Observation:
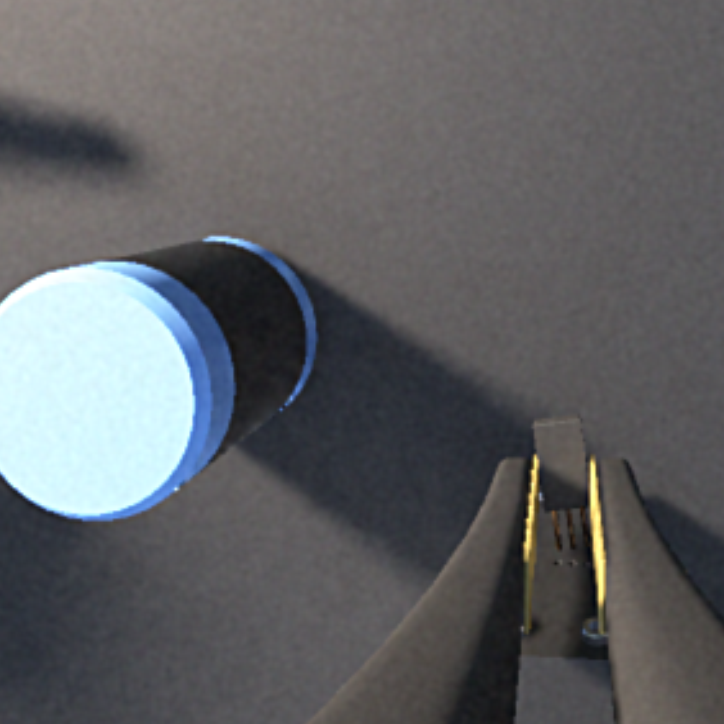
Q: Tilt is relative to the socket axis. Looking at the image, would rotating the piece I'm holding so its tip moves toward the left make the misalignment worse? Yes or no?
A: No
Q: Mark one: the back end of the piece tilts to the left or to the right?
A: left
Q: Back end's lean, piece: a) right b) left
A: b
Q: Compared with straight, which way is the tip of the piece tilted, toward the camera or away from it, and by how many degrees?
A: Toward the camera, 3.8°
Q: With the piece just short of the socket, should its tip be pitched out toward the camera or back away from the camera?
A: Back away from the camera
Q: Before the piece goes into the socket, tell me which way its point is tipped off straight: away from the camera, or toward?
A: Toward
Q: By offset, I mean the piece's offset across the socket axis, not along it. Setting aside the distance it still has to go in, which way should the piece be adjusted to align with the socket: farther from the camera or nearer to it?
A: Nearer
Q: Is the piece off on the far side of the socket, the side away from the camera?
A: Yes
